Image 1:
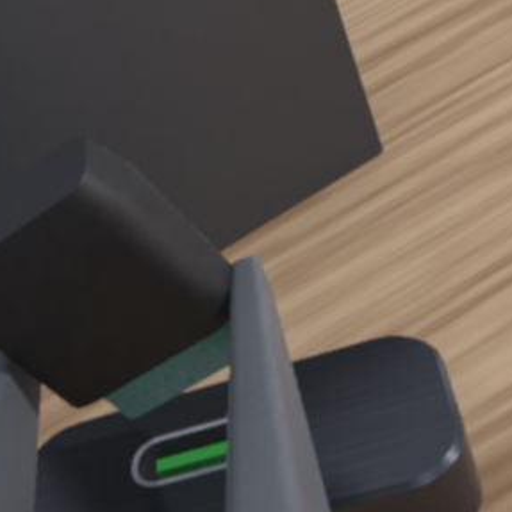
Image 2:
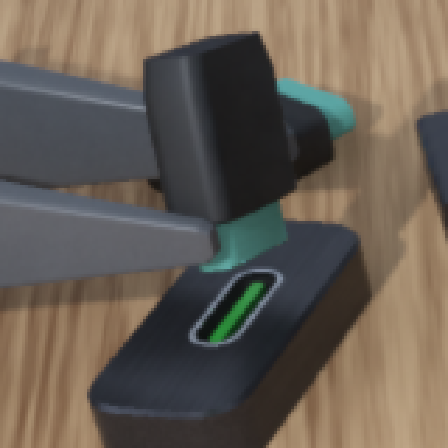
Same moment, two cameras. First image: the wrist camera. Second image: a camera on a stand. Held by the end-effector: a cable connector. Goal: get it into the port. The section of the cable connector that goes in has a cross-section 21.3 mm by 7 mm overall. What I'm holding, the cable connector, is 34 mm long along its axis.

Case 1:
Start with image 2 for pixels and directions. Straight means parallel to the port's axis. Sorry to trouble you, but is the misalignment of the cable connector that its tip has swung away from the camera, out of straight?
No
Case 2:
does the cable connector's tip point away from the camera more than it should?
no
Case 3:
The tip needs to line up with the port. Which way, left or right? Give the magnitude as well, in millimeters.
3.3 mm left
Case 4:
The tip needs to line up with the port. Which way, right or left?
Left
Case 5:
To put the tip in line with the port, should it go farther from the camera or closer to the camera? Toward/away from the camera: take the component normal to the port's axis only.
Farther
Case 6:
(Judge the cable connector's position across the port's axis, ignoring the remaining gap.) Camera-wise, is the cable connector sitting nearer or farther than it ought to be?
nearer
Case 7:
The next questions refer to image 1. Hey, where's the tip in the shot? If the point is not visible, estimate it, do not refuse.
(188, 368)
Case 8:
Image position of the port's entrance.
(215, 445)
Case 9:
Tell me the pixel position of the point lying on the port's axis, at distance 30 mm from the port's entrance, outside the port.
(127, 266)
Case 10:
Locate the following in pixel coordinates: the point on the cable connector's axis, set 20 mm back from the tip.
(85, 279)
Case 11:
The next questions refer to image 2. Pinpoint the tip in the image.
(244, 254)
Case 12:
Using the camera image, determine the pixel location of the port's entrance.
(236, 306)
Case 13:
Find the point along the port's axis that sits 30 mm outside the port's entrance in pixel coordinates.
(194, 143)
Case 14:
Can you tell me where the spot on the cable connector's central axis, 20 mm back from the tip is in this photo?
(219, 131)
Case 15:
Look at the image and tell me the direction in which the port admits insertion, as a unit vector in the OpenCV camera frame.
[0.10, 0.80, 0.60]
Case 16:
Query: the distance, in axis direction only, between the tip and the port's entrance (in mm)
10.1
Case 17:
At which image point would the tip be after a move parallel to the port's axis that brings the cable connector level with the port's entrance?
(257, 308)
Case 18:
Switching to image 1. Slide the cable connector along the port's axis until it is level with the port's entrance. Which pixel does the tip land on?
(215, 424)
